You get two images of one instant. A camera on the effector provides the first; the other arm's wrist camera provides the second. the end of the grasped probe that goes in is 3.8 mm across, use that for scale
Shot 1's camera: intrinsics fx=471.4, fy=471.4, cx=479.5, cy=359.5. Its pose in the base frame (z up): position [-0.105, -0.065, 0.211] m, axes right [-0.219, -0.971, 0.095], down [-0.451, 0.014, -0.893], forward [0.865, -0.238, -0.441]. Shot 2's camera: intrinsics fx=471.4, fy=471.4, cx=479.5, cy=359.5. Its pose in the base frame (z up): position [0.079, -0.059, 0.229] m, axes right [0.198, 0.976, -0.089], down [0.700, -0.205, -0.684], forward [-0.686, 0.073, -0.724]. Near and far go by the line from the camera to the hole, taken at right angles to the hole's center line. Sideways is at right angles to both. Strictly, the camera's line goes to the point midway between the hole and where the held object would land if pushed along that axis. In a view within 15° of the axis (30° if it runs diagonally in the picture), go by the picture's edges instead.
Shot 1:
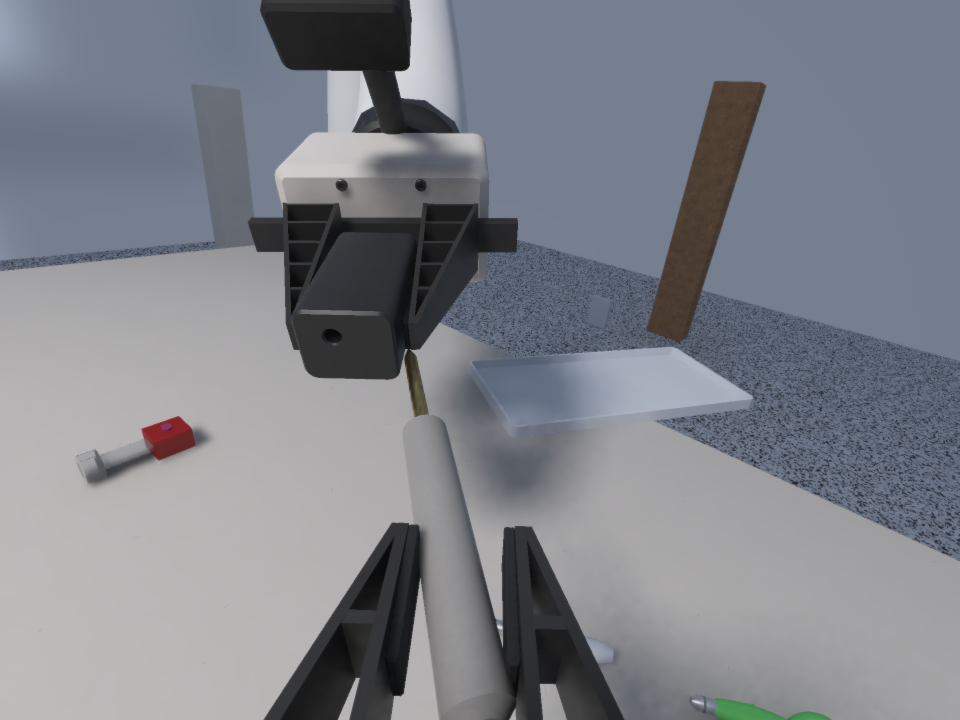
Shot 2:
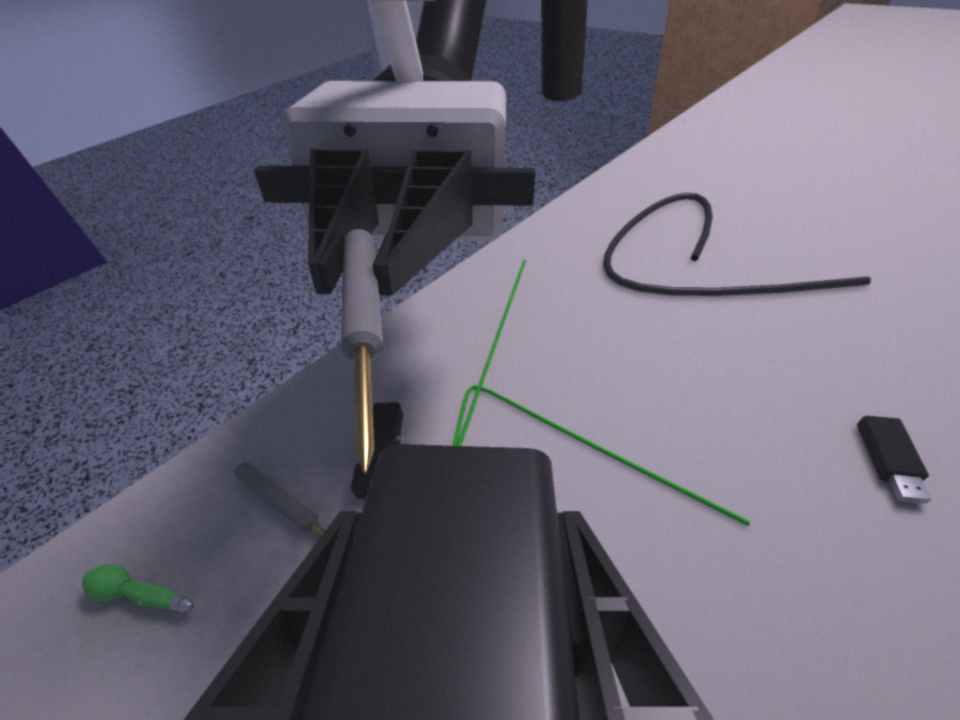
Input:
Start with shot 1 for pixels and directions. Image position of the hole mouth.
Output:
(332, 337)
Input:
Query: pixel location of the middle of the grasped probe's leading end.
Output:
(408, 348)
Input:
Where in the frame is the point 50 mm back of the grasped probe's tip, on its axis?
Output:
(430, 463)
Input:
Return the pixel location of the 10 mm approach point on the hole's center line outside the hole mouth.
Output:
(323, 357)
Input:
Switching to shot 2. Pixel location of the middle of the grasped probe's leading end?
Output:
(365, 472)
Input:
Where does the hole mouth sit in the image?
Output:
(485, 479)
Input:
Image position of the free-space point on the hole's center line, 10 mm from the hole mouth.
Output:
(487, 442)
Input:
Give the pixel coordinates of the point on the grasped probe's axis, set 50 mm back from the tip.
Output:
(361, 323)
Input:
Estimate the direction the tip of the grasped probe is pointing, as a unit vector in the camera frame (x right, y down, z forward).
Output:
[0.20, 0.64, -0.74]
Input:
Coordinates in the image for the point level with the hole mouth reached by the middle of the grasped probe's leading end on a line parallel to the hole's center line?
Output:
(362, 481)
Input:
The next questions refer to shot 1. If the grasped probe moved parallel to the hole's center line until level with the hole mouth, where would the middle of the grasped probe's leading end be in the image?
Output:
(409, 344)
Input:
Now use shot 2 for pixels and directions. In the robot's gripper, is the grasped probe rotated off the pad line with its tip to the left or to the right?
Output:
right
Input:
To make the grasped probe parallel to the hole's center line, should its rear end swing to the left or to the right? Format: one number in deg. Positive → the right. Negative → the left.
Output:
15
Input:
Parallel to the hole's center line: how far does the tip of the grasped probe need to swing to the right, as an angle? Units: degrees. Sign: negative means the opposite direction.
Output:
-15
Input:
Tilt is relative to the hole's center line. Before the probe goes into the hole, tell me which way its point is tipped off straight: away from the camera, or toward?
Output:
Away
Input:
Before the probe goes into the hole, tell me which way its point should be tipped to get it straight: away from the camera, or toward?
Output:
Toward
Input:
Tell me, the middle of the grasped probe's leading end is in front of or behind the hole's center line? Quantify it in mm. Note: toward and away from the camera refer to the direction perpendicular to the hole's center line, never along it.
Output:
behind, 6.5 mm
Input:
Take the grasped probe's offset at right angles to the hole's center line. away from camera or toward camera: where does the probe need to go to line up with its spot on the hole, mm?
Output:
toward camera, 6.5 mm
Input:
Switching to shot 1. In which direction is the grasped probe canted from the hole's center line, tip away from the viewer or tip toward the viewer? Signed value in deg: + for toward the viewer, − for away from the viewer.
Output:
-12
